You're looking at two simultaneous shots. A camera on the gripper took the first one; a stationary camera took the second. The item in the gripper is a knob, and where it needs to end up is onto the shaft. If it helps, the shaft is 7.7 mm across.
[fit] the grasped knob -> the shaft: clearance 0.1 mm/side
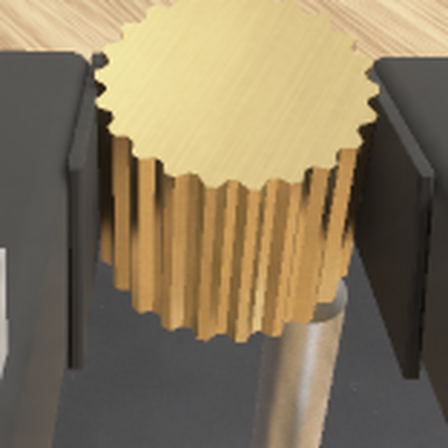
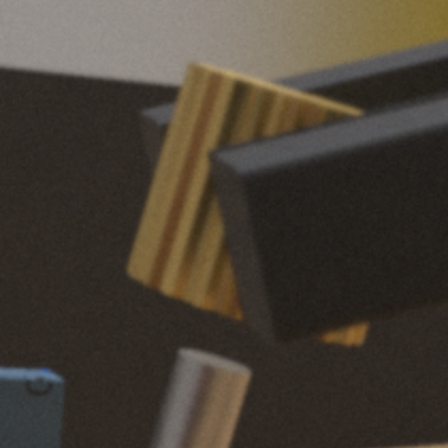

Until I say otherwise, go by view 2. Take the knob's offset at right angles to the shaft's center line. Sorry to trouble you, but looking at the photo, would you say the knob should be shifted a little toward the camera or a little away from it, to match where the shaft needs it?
away
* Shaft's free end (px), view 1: x=308, y=291
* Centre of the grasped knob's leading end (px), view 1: x=224, y=237
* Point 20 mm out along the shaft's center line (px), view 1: x=328, y=160
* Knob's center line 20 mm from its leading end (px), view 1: x=235, y=94
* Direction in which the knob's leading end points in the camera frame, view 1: [0.02, 0.72, 0.70]
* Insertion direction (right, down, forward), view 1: [0.02, 0.72, 0.70]
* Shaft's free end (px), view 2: x=214, y=361
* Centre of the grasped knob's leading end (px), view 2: x=245, y=306
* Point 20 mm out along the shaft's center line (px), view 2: x=270, y=176
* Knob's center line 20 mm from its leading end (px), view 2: x=303, y=112
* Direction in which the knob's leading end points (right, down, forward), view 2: [-0.29, 0.95, 0.13]
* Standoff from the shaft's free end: 7 mm
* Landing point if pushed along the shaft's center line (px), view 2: x=223, y=376
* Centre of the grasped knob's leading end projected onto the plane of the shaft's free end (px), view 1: x=221, y=282
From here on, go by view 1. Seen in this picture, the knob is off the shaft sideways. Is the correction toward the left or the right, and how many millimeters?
Toward the right, 9 mm
